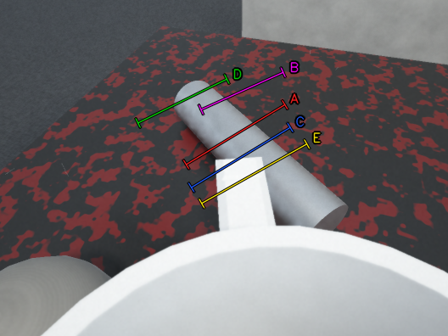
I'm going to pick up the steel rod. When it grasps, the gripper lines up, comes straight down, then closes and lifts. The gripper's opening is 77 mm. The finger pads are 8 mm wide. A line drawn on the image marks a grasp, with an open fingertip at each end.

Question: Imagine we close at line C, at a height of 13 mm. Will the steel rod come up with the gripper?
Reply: Yes.
